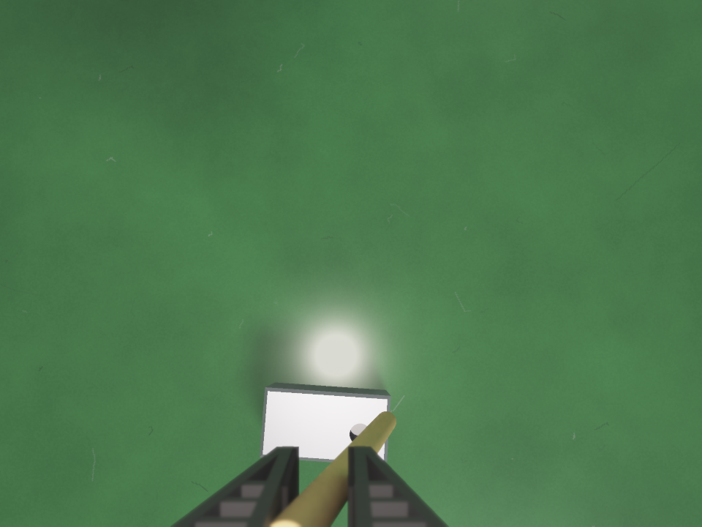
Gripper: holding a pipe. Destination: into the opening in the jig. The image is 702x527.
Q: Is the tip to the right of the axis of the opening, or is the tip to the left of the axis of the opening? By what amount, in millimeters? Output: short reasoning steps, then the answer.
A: Tip at (386,421), opening at (360,434)
Gap along the axis ≈ 23.9 mm
Pushed straight in, it lands at (382,413)
Its miss has a component of 22.6 px to the right
Scale that way ≈ 2.99 px/mm
Offset = 22.6 / 2.99 = 7.6 mm
Final answer: 7.6 mm right
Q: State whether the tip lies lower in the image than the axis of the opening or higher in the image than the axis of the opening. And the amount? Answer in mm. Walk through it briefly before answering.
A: Tip at (386,421), opening at (360,434)
Gap along the axis ≈ 23.9 mm
Pushed straight in, it lands at (382,413)
Its miss has a component of 20.4 px toward the top of the picture
Scale that way ≈ 3.05 px/mm
Offset = 20.4 / 3.05 = 6.7 mm
Final answer: 6.7 mm higher
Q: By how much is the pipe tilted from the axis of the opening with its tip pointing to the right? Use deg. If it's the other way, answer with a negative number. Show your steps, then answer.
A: Tip at (386,421)
50 mm back along its center line: (367,444)
If it were straight, that would be at (397,443)
The difference has a component of 29.2 px to the left
At about 4.3 px/mm, that's 29.2 / 4.3 = 6.8 mm
Its back end leans asin(6.8 / 50) = 8° that way, so its tip points to the right
Final answer: 8
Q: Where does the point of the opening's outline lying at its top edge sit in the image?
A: (360,423)
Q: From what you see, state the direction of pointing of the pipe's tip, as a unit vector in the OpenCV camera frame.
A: [0.14, 0.12, 0.98]
